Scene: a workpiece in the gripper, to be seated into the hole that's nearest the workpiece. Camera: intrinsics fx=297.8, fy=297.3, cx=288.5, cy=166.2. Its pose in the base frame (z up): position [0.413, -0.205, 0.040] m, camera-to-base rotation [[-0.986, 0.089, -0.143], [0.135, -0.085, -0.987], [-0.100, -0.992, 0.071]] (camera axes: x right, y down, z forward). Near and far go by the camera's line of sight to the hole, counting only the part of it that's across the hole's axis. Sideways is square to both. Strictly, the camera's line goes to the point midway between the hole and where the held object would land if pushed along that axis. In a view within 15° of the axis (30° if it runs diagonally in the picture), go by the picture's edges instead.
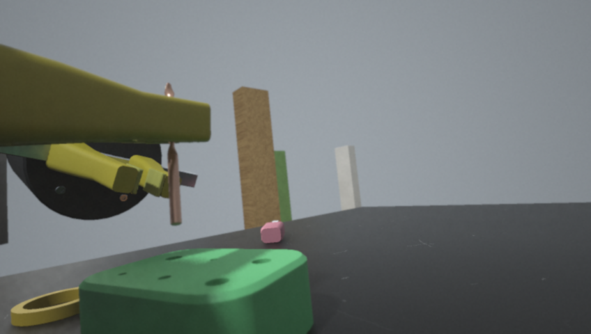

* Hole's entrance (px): (164, 277)
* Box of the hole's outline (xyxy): [157, 275, 171, 279]
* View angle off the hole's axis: 77 degrees
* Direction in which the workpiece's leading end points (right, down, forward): [0.19, 0.91, -0.36]
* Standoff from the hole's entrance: 13.2 mm
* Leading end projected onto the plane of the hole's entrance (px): (179, 272)
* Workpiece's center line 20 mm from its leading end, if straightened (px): (171, 154)
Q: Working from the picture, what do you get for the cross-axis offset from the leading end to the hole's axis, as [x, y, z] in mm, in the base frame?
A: [3.1, 3.4, 0.0]
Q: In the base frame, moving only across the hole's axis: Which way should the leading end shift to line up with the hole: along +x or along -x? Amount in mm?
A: 3.1 mm +x
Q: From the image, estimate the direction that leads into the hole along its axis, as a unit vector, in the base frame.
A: [0.00, 0.00, -1.00]
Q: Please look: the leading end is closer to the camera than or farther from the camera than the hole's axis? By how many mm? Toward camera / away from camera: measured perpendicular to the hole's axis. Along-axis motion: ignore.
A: 2.6 mm farther
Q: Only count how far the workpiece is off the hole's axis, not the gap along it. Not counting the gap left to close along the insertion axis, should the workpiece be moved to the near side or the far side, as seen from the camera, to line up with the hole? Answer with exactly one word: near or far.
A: near
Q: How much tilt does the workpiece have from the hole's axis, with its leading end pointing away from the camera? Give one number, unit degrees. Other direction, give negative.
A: -18
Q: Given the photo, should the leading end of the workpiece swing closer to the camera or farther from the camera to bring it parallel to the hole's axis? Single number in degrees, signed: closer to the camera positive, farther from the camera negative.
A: -18
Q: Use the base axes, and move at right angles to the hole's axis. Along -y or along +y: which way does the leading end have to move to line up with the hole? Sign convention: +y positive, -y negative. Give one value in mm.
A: 3.4
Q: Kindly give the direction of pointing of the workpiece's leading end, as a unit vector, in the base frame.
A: [-0.05, 0.31, -0.95]
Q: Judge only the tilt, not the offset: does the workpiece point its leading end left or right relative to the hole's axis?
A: Left
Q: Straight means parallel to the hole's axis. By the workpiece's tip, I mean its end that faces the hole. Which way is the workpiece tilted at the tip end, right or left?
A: Left
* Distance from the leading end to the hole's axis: 4.6 mm
